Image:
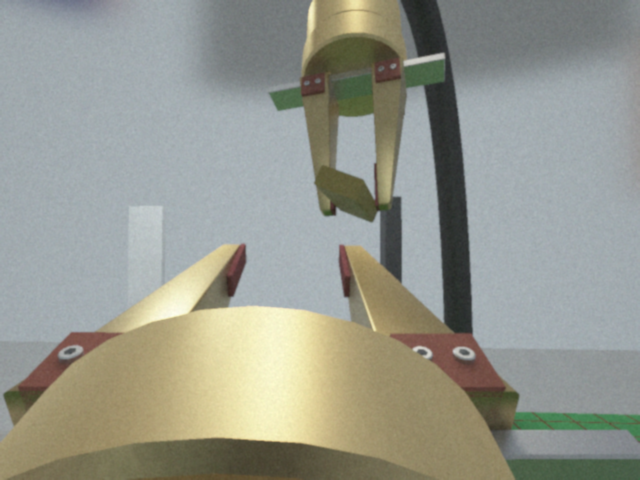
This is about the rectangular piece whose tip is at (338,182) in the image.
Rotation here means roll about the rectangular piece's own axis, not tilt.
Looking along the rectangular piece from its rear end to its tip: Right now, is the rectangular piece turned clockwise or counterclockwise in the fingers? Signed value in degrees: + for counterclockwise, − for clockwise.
+27
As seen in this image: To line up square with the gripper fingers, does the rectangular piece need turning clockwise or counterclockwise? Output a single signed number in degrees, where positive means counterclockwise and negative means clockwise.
+27
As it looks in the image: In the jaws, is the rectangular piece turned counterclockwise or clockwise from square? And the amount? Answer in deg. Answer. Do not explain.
27° clockwise
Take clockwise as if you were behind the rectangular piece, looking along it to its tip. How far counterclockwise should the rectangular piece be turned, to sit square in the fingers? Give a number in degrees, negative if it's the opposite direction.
-27
